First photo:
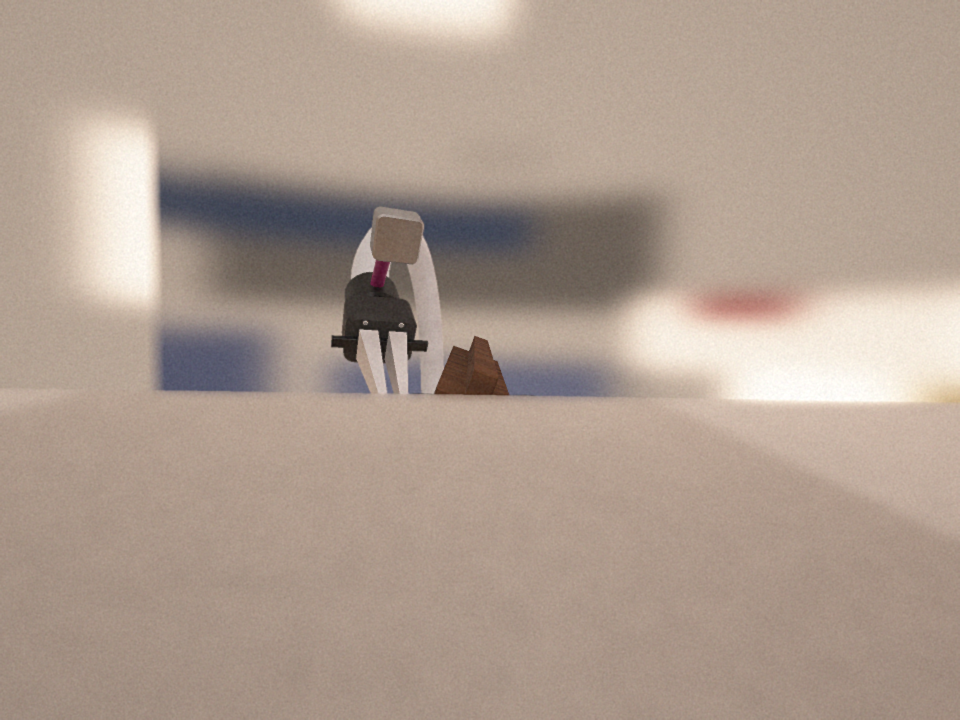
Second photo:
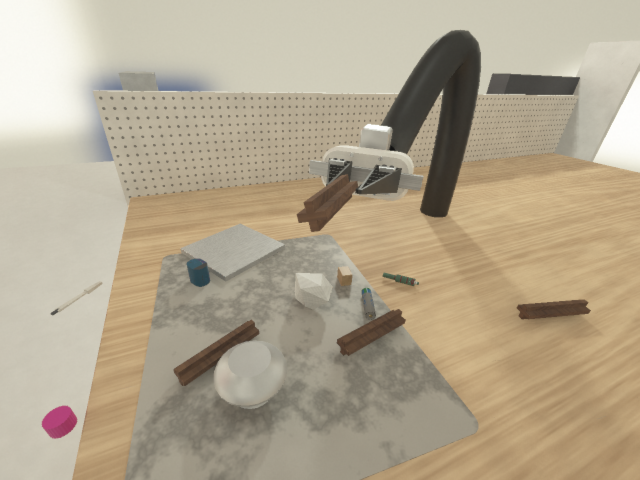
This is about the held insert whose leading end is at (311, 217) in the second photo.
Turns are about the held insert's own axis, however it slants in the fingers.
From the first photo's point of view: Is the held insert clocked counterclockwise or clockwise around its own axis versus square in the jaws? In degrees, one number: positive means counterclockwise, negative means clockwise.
-18.8

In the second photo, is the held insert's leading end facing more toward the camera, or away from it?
Toward

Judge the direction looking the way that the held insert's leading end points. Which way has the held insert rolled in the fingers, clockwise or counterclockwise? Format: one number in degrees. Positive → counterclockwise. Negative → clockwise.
-18.8

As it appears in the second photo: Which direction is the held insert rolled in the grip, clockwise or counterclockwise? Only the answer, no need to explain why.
Counterclockwise

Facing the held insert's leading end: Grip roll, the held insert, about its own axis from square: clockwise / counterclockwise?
Counterclockwise
